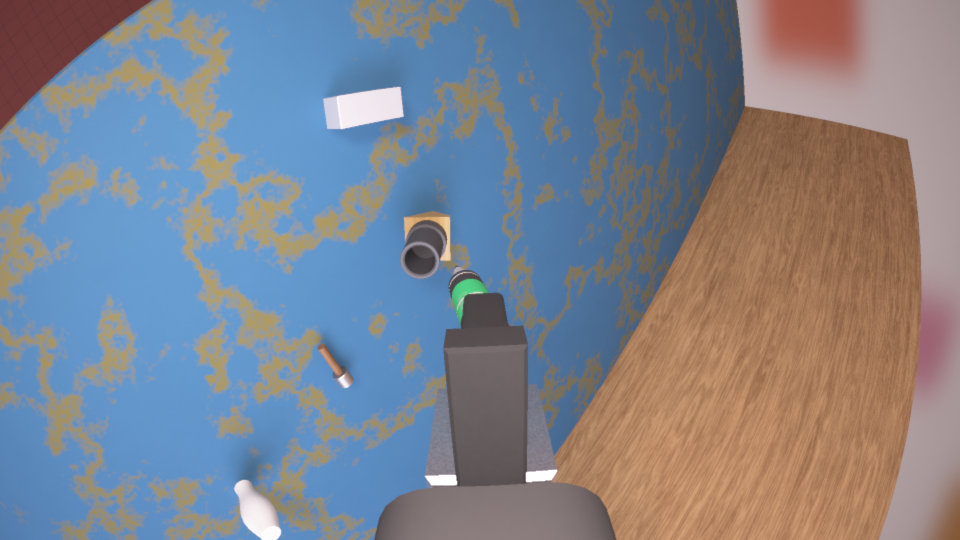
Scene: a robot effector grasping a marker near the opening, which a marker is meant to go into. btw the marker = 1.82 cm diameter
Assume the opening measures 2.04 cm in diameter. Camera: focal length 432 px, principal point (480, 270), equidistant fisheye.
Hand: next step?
Tilt the marker's back end 7 degrees to the left and 8 degrees further from the camera, pivoting on its leading end. Move the marker 23.8 mm to the left and 6.4 mm further from the camera. Then guide it straight in.
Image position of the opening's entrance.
(419, 260)
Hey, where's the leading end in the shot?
(456, 266)
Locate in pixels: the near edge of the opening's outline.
(422, 246)
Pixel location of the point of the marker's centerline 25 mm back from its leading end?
(461, 277)
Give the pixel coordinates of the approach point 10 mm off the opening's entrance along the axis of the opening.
(417, 266)
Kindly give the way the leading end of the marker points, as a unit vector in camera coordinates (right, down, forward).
[-0.17, -0.26, 0.95]
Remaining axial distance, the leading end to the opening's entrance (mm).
11.7 mm
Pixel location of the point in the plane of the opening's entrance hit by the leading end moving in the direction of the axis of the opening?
(457, 260)
